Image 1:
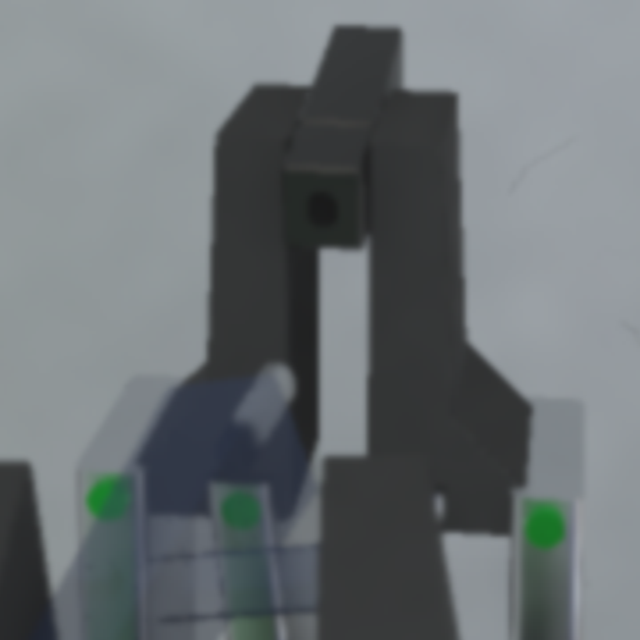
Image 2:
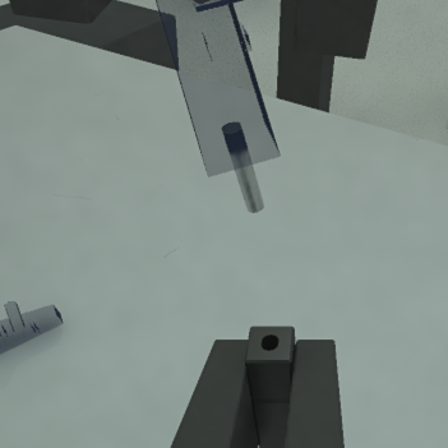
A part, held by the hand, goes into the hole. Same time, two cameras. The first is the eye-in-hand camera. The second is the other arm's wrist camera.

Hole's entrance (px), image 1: [322, 210]
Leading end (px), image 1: [279, 380]
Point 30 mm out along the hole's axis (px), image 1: [272, 370]
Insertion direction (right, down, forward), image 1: [0.09, -0.55, 0.83]
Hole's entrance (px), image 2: [270, 342]
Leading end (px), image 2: [255, 206]
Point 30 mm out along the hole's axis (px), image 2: [252, 199]
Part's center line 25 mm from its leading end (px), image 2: [200, 25]
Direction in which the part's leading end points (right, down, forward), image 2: [0.16, 0.72, 0.68]
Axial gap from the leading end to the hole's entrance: 30 mm
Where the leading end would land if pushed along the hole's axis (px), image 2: [272, 347]
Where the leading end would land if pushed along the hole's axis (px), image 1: [327, 221]
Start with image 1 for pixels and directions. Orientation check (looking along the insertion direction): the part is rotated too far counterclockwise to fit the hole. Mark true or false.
True
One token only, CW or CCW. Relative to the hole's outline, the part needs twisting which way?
CW
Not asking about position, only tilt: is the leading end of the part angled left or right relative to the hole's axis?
Right
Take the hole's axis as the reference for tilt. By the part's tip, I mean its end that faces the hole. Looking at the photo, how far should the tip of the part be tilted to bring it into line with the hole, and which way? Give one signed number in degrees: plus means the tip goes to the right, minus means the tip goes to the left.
-9°
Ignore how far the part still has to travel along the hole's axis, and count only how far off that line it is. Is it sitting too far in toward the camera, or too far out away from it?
Too far out away from it
